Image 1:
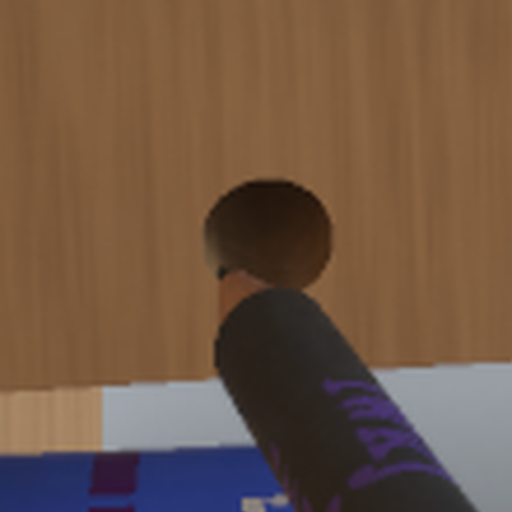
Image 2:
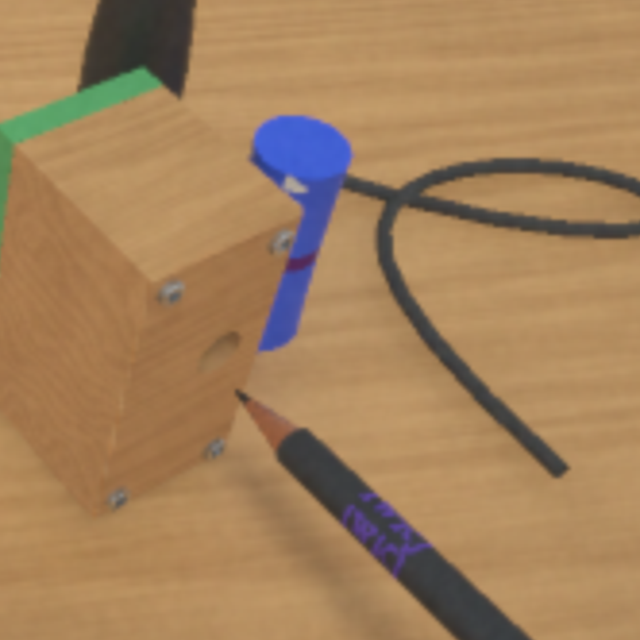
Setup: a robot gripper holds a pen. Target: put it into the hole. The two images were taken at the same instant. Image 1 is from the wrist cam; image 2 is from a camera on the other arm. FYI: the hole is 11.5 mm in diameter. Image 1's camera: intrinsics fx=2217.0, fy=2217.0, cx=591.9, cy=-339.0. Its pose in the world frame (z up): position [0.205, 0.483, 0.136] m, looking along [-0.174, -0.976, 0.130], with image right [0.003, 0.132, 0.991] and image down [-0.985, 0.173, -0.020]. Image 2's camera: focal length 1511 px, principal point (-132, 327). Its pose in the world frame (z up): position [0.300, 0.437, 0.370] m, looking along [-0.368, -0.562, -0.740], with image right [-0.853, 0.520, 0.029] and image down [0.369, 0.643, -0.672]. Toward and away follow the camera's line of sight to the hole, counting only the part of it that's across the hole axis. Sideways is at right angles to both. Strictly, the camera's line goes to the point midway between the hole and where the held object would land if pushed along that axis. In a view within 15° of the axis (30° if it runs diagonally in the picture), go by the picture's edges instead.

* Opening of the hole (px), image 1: (267, 240)
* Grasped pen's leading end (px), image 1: (222, 270)
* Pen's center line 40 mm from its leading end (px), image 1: (336, 442)
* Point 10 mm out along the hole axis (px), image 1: (266, 292)
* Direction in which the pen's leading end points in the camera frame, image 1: [-0.34, -0.03, 0.94]
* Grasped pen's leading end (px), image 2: (236, 390)
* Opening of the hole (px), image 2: (219, 352)
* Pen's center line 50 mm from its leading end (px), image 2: (392, 541)
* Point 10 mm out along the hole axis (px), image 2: (250, 383)
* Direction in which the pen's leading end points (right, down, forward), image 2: [-0.39, -0.52, 0.76]
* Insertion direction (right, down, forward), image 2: [-0.52, -0.64, 0.56]
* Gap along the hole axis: 8.0 mm
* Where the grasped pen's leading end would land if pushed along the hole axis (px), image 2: (211, 365)
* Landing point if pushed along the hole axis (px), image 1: (225, 230)
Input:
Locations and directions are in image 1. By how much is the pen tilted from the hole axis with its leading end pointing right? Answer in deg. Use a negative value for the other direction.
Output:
-12
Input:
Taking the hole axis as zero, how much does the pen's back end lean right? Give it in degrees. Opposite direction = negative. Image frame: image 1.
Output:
+12
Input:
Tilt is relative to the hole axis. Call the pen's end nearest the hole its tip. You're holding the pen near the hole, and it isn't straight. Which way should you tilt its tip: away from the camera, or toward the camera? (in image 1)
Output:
toward
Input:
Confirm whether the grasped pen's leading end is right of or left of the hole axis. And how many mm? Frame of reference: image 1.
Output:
Left, 3.7 mm
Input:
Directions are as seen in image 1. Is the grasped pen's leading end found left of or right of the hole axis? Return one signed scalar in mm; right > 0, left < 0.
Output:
-3.7
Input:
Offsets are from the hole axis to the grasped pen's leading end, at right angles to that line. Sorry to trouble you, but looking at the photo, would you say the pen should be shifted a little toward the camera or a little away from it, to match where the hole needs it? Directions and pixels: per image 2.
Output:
toward
